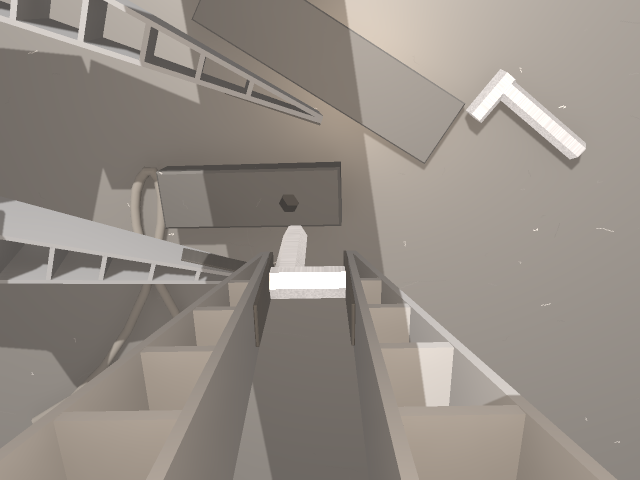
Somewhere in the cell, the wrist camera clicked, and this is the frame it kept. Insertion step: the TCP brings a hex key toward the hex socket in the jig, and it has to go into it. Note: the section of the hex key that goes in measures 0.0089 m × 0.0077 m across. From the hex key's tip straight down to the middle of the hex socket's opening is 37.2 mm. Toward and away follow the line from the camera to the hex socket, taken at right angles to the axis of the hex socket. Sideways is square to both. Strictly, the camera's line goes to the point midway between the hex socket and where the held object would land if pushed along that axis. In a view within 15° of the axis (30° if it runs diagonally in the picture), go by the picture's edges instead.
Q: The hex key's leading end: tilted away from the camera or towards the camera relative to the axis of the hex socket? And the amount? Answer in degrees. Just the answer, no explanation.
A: Away, 4°

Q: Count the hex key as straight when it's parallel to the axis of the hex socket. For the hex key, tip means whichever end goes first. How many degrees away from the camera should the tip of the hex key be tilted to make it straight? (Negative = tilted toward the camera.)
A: -4°

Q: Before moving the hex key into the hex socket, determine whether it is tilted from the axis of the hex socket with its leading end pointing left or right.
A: Left

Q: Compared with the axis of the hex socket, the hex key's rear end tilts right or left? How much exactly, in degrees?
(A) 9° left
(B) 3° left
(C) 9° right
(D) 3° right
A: D

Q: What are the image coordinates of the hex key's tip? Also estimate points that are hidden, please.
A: (295, 235)

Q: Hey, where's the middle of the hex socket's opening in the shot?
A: (288, 203)

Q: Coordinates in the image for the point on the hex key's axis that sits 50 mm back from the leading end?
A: (285, 288)

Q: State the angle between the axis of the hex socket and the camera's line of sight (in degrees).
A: 17°

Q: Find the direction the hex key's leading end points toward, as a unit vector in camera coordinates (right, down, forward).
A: [0.00, -0.31, 0.95]

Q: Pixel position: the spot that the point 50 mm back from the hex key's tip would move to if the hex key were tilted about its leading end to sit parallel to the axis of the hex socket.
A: (273, 296)

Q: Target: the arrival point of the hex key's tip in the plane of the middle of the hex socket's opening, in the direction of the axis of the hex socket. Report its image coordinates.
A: (305, 207)

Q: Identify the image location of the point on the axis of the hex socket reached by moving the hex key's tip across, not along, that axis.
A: (275, 229)

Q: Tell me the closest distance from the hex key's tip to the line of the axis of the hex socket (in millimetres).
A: 8 mm

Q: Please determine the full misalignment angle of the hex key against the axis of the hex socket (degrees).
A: 5°
